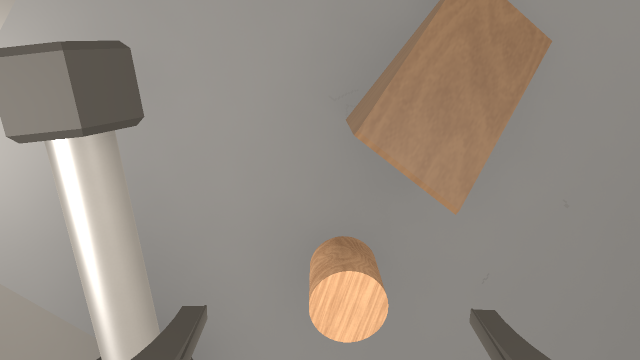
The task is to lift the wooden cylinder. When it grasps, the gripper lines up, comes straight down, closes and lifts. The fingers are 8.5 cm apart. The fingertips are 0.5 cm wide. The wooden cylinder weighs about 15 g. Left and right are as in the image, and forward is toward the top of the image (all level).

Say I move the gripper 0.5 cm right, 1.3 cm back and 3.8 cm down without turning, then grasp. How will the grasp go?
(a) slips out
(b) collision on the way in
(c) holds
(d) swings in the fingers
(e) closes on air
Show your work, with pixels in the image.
Open fingertips: (243, 289) and (449, 292)
Their height above the table: 2.2 cm
Way in: clear.
The fingers overlap it by 1.3 cm from their tips.
Width at the pads: 3.0 cm
Once gripped, the pads press on it head-on.
Weight: about 15 g
Center of mass: (345, 285), 0.0 cm horizontally from the middle of where it's gripped
The pads can hold that.
Answer: c
